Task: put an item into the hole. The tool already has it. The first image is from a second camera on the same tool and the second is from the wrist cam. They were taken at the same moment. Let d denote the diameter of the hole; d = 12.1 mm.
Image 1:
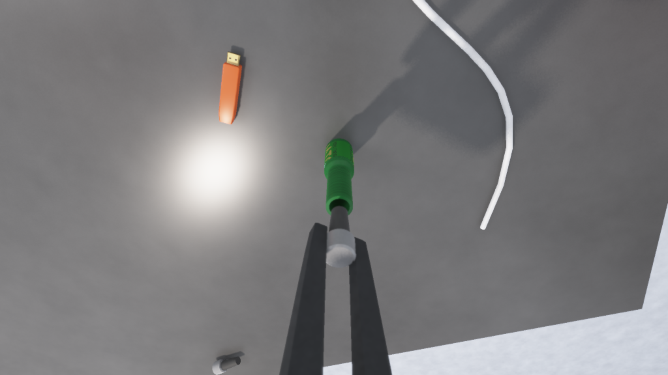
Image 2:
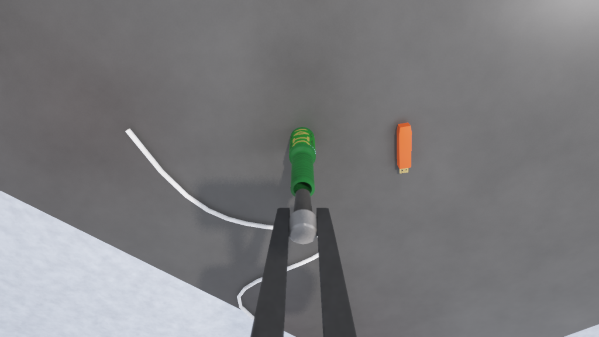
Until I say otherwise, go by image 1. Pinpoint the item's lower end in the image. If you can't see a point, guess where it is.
[339, 212]

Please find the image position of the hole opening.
[339, 207]

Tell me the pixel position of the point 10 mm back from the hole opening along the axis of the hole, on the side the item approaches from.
[339, 217]

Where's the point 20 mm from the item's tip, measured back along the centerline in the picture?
[339, 236]

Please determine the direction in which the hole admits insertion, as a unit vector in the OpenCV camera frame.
[0.01, -0.54, 0.84]

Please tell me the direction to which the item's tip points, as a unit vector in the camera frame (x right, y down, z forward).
[0.01, -0.54, 0.84]

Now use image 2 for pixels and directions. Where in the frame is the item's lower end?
[302, 194]

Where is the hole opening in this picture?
[302, 189]

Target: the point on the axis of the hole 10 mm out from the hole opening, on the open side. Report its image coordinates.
[302, 199]

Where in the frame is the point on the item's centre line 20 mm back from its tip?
[303, 216]

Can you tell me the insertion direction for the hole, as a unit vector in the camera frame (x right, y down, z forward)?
[0.01, -0.55, 0.84]

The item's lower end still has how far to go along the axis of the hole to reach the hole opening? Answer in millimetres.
5.4 mm

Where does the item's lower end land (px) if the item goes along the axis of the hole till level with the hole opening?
[302, 189]

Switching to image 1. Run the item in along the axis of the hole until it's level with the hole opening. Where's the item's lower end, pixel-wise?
[339, 207]
